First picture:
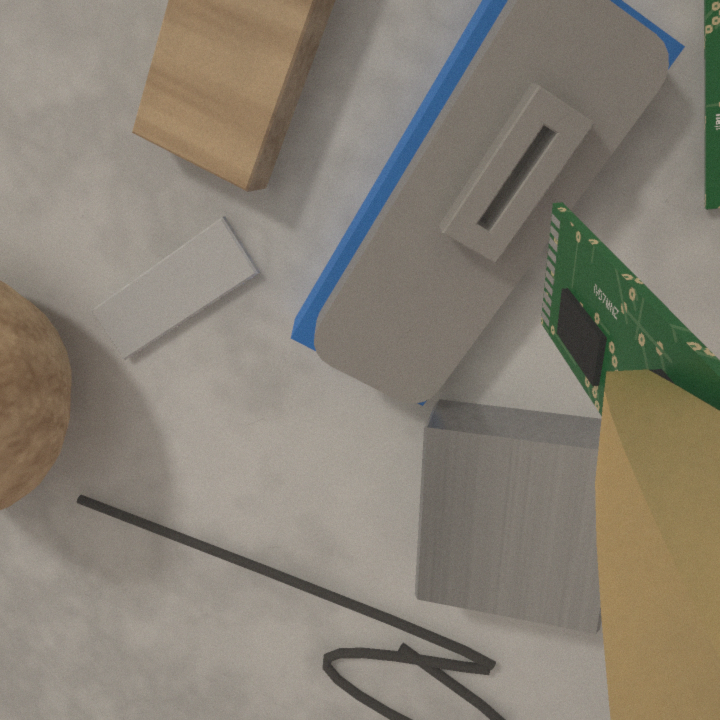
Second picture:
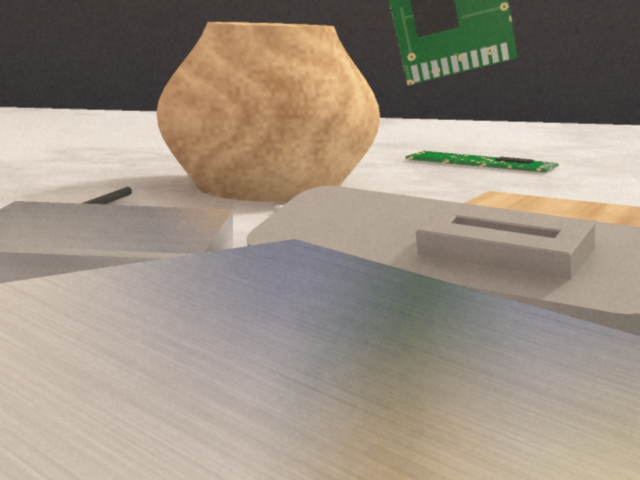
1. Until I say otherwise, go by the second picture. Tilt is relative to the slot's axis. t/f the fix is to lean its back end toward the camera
false
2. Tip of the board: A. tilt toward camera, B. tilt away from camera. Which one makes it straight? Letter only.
A
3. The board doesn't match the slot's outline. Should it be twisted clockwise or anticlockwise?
clockwise
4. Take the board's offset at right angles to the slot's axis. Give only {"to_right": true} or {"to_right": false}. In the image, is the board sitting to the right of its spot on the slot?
{"to_right": false}
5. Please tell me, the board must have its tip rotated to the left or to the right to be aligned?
To the left.
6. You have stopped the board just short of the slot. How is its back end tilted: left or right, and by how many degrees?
Left, 5°
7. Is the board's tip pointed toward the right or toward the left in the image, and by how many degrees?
Toward the right, 5°
